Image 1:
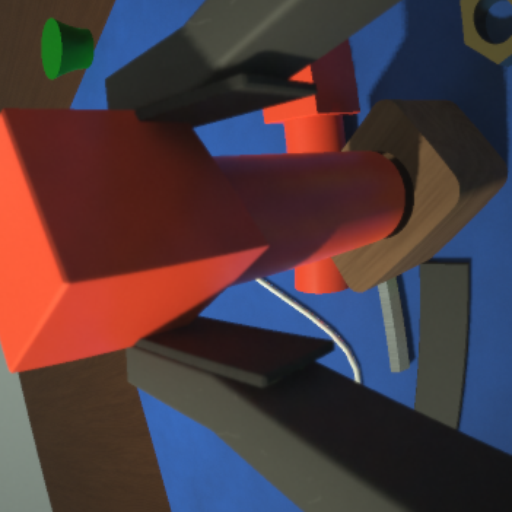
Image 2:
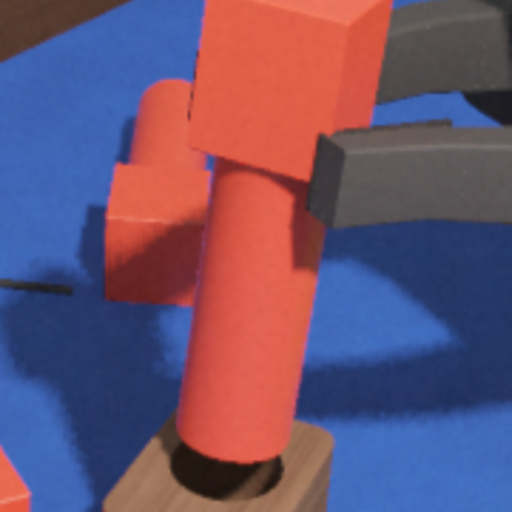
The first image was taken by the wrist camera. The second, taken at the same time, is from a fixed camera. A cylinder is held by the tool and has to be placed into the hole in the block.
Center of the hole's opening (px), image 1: (378, 195)
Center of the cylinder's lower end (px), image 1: (365, 196)
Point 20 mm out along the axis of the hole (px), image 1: (342, 204)
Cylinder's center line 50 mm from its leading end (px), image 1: (262, 214)
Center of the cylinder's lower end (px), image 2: (233, 430)
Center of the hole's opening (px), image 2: (226, 465)
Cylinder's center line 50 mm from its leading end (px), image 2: (263, 241)
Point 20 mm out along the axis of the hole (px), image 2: (232, 396)
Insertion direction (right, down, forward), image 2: [-0.08, 0.88, 0.47]
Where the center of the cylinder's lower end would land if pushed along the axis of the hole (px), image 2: (230, 462)
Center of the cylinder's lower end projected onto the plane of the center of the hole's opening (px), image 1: (381, 192)
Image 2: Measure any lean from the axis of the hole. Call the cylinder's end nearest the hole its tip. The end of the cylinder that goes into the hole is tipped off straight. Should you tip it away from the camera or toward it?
away
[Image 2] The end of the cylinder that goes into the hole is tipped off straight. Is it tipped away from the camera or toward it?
toward
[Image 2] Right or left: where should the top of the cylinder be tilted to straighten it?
left
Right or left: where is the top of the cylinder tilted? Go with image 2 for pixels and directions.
right
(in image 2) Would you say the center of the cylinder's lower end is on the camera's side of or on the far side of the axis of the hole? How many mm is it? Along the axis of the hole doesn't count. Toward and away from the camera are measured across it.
Far side, 1.3 mm
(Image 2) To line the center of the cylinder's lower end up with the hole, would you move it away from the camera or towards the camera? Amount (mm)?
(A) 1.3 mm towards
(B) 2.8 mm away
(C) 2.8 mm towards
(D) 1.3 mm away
A
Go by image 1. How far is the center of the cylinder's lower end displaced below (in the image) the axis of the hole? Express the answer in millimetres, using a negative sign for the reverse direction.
-0.5
